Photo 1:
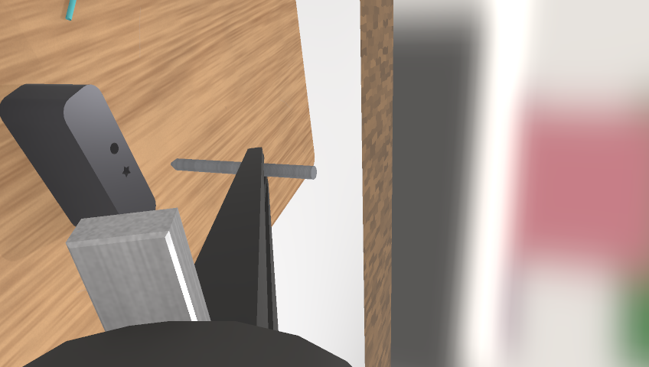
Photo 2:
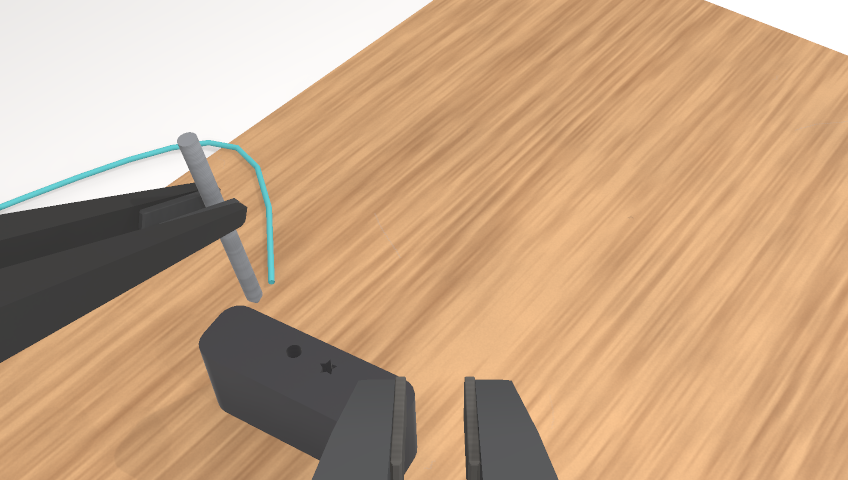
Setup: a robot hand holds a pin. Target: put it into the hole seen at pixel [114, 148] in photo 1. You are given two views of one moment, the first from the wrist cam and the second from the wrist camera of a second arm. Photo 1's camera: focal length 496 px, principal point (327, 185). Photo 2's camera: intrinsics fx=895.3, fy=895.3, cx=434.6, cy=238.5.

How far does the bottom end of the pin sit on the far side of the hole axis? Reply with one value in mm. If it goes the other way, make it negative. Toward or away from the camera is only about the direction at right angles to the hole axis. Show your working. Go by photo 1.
Photo 1: tip at (171, 164), hole at (114, 148)
Photo 2: tip at (256, 301), hole at (294, 351)
Let g be the gap along the axis, d the offset away from photo 1's camera, and s the offset downward in photo 1
s ≈ 5.2 mm
In photo 1 it looks 22.4 mm out along the axis: 0.75 g + 0.66 d - 0.01 s = 22.4
In photo 2 it looks -7.6 mm across the axis (right is positive): 1.0 d + 0.1 s = -7.6
Solving: g = 37.1 mm, d = -8.1 mm
So: -8.1
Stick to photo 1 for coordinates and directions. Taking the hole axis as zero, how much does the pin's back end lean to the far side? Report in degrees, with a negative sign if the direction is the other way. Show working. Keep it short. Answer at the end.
If it were straight, the pin would be seen about 54° from end-on
It's seen about 49° from end-on
Its back end leans 54 - 49 = 5° to the near side, so its tip points to the far side
So: -5
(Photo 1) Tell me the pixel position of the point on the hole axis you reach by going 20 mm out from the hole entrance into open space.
(150, 150)
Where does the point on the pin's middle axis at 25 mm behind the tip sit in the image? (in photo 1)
(220, 167)
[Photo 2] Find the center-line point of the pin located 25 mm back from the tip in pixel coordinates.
(233, 247)
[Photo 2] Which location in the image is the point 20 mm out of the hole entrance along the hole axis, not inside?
(286, 315)
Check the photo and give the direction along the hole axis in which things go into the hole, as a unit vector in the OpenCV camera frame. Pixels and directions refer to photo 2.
[0.01, 0.67, 0.74]
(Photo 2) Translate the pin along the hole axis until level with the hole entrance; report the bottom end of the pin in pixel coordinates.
(274, 370)
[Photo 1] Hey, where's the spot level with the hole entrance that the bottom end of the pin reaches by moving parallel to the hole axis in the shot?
(100, 159)
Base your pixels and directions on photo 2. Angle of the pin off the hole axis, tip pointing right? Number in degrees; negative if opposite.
6
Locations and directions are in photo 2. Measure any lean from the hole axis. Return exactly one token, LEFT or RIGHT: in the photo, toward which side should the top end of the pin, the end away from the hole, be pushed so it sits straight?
RIGHT
